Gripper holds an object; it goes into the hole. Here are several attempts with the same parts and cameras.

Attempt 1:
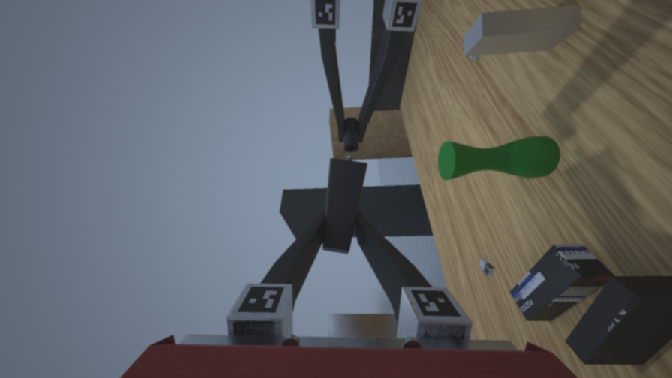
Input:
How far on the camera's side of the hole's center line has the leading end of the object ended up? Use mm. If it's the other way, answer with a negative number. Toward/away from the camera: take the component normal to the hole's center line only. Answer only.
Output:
0.2
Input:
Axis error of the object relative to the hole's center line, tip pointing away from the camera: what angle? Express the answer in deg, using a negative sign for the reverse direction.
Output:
-1
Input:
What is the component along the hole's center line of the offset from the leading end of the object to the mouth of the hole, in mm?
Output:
10.5

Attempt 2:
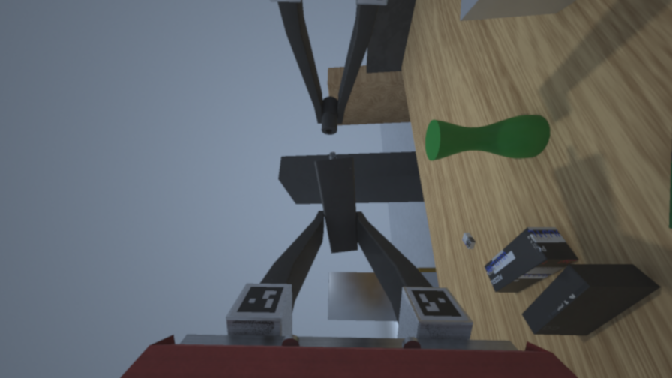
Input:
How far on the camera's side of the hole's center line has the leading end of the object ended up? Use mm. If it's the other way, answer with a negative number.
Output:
-0.8
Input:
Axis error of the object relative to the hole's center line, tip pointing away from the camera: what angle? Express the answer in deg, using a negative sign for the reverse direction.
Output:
-1
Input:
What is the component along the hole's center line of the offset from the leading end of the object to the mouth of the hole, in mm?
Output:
21.4
